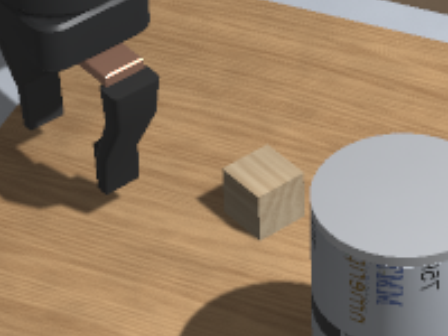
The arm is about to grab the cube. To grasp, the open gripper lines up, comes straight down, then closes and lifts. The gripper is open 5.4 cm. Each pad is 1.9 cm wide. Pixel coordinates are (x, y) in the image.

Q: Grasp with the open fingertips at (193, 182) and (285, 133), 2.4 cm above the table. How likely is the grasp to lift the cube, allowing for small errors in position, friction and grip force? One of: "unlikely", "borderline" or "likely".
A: borderline
